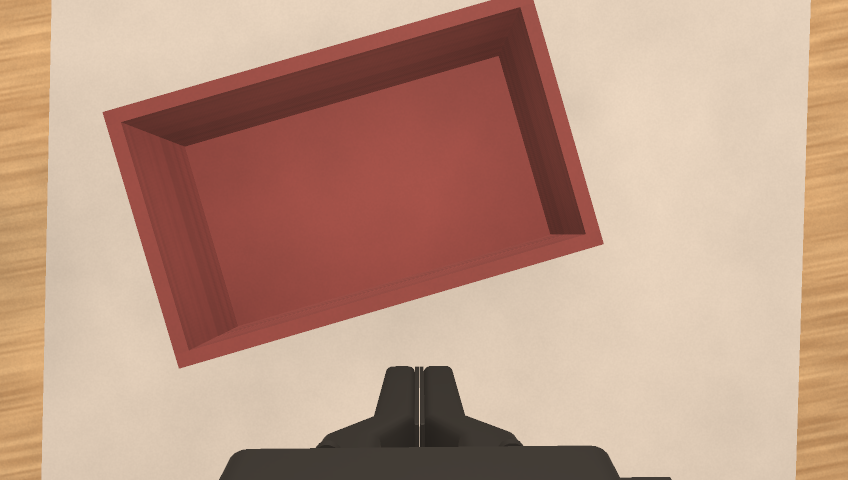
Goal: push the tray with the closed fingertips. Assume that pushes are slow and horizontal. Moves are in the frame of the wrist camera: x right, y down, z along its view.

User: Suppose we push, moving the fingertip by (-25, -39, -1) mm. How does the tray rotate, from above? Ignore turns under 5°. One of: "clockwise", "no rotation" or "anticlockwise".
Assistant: clockwise

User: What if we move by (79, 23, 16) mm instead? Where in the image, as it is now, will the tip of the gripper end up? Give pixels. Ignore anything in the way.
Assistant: (664, 440)

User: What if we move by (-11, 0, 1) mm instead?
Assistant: (380, 385)

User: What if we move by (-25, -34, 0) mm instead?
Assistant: (331, 268)

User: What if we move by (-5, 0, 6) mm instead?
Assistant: (404, 380)
